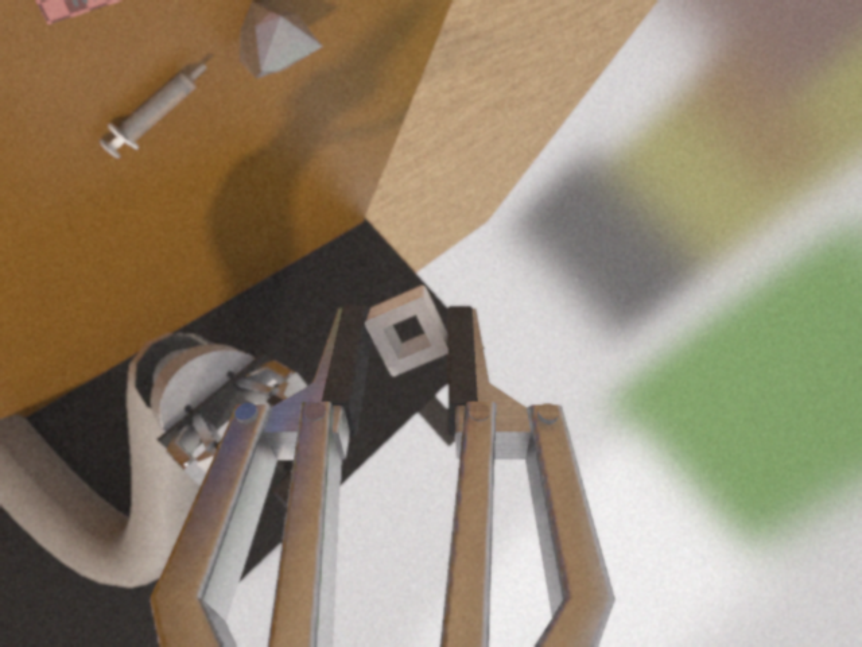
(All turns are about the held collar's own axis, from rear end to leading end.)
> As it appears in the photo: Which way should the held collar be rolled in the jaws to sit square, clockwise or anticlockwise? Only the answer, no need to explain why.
clockwise

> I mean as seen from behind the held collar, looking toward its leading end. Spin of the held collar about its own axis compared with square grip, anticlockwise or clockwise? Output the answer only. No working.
anticlockwise
